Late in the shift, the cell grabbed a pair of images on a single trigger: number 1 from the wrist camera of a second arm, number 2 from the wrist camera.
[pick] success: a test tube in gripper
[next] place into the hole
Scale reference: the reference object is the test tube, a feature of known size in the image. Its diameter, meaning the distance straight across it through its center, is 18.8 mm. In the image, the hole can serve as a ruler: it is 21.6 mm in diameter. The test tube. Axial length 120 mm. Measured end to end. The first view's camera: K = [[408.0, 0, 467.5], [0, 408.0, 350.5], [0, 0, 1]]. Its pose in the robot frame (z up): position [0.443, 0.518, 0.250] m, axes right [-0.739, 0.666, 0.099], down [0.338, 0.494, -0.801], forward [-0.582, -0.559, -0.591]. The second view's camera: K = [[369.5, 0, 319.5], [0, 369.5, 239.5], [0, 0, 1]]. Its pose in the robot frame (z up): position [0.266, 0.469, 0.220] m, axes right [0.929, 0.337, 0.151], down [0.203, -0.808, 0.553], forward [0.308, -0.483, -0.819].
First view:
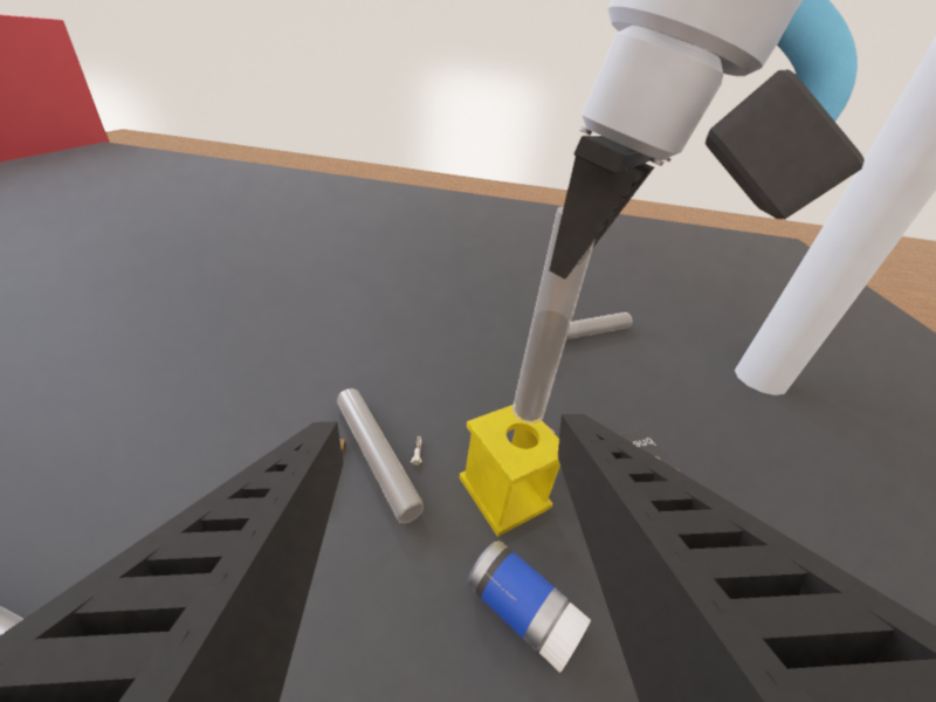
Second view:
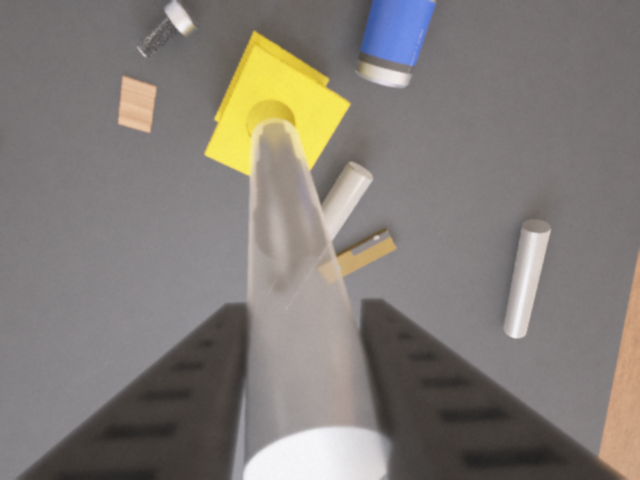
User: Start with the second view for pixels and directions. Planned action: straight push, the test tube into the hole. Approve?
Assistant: Yes. It's lined up and straight, so slide it straight in.

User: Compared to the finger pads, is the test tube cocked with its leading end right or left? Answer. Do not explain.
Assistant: Left
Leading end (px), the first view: (527, 413)
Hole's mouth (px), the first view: (522, 435)
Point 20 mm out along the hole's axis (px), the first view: (528, 412)
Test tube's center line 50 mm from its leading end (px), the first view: (545, 345)
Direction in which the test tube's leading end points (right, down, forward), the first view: [-0.10, 0.80, 0.59]
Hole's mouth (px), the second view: (271, 125)
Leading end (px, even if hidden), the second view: (275, 141)
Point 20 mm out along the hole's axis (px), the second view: (273, 140)
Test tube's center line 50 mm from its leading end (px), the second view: (284, 202)
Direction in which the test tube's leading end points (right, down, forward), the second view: [-0.15, -0.56, 0.82]
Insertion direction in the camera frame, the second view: [-0.15, -0.55, 0.82]
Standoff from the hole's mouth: 20 mm
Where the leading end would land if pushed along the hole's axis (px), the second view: (273, 126)
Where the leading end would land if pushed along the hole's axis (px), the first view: (521, 435)
